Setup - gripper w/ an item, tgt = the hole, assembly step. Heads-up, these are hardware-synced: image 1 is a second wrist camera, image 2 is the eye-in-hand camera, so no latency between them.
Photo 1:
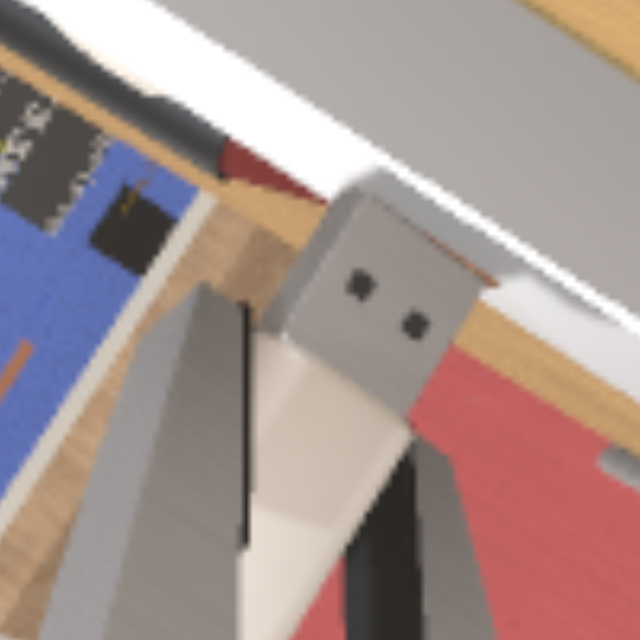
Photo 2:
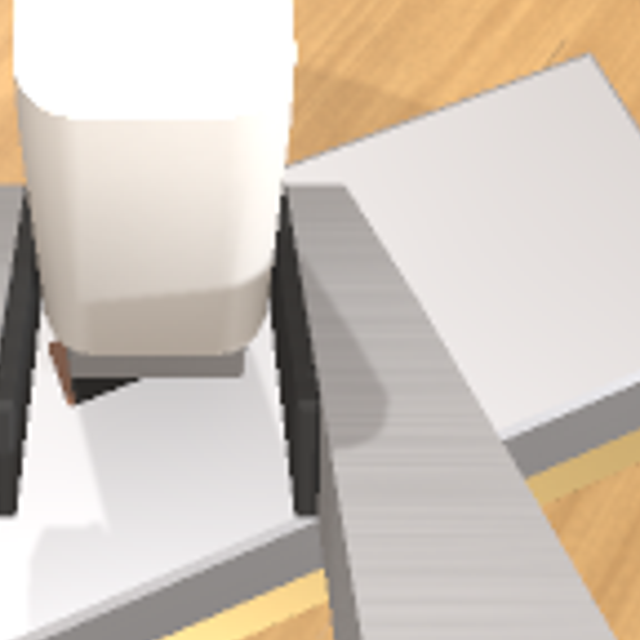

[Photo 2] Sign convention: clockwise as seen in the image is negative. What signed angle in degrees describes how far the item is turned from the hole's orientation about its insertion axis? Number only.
-22

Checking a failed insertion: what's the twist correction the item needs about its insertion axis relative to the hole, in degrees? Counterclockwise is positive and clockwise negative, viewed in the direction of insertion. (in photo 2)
22°

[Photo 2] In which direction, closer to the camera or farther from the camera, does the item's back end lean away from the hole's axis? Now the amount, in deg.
Closer, 1°

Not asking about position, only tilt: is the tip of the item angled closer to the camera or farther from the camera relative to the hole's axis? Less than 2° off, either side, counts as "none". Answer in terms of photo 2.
none
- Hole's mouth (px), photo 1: (426, 240)
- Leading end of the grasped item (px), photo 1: (415, 234)
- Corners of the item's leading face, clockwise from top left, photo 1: (339, 186), (368, 190), (490, 282), (459, 277)
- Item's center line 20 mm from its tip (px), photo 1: (268, 472)
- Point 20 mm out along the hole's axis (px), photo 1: (277, 475)
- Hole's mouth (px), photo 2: (139, 343)
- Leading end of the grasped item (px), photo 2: (156, 346)
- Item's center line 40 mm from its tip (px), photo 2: (154, 69)
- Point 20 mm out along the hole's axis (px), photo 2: (137, 218)
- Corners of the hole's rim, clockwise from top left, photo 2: (45, 343), (207, 281), (233, 342), (68, 408)
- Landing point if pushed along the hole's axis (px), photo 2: (156, 347)
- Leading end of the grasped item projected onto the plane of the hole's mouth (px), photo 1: (416, 232)
